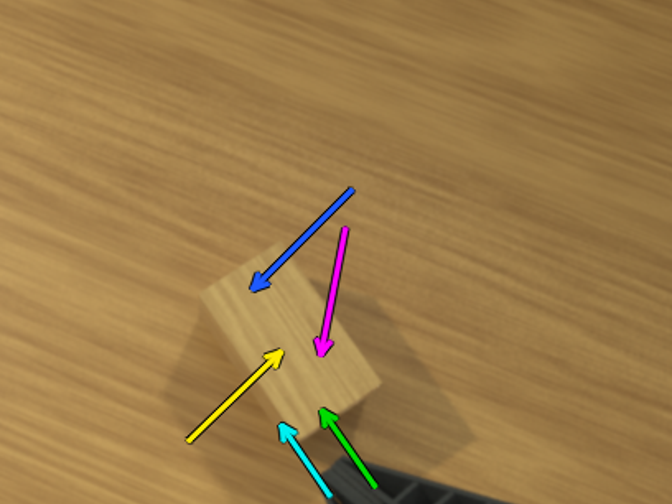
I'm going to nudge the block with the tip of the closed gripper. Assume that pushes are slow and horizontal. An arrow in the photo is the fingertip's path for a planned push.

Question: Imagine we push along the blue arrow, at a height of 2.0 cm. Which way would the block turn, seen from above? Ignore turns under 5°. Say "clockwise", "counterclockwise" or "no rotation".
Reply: counterclockwise
